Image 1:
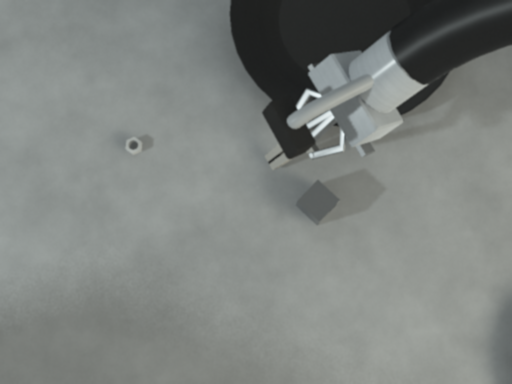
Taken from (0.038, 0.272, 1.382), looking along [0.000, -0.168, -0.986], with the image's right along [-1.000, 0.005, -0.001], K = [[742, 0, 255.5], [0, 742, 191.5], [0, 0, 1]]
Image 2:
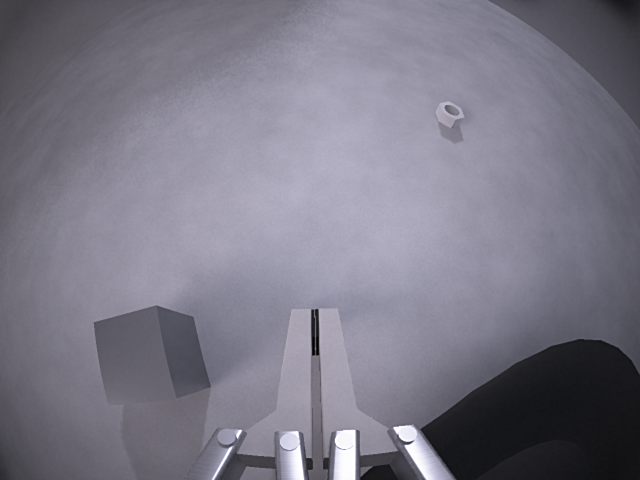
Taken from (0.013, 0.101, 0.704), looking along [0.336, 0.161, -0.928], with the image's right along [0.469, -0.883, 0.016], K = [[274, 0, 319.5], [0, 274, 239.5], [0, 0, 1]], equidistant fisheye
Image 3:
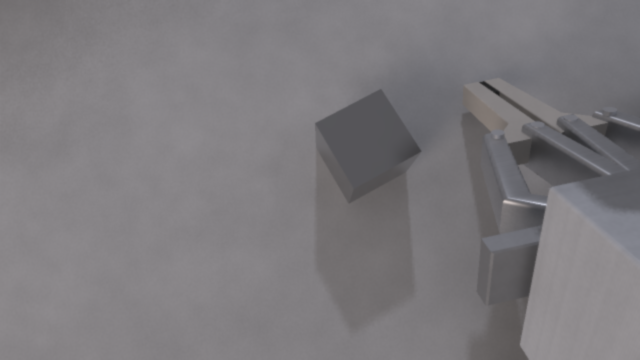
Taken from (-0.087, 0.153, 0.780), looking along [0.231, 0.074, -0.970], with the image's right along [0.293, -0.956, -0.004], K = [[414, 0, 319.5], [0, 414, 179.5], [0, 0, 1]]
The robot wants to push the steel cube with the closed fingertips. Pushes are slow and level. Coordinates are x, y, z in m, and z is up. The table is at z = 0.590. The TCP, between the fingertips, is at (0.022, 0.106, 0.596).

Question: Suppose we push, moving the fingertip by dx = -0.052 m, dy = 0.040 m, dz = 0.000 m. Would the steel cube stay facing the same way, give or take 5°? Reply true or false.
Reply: false

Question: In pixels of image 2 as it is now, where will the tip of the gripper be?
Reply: (172, 373)

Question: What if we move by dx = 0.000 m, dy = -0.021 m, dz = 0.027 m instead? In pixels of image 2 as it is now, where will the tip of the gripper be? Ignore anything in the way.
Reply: (378, 342)
